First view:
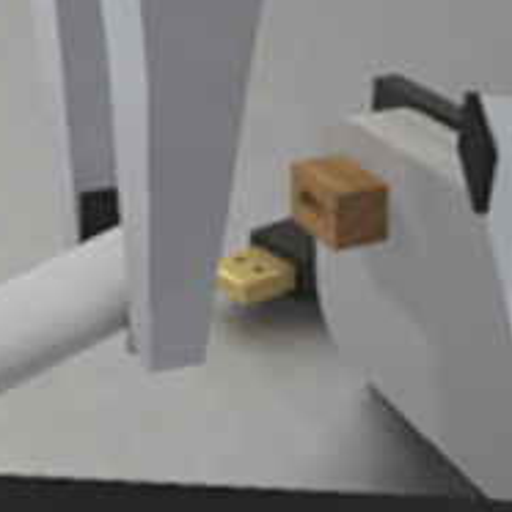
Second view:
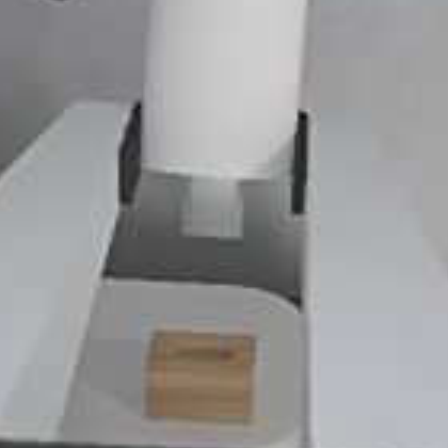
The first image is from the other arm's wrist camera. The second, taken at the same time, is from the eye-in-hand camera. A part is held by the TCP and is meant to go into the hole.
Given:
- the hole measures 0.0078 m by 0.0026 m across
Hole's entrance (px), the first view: [312, 206]
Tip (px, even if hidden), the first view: [198, 236]
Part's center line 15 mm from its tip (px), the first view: [95, 289]
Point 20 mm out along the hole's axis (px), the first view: [173, 232]
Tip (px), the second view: [211, 235]
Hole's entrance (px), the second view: [202, 352]
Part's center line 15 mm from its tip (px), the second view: [220, 112]
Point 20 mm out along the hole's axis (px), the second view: [205, 214]
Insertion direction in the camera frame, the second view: [-0.07, 0.89, 0.45]
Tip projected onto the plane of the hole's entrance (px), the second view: [208, 345]
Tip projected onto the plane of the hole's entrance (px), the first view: [310, 214]
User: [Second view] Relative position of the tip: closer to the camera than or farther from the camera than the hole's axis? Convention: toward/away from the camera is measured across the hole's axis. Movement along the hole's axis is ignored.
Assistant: Farther
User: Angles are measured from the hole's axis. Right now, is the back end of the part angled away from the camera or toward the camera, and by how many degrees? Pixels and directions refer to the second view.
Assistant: Away from the camera, 18.5 degrees
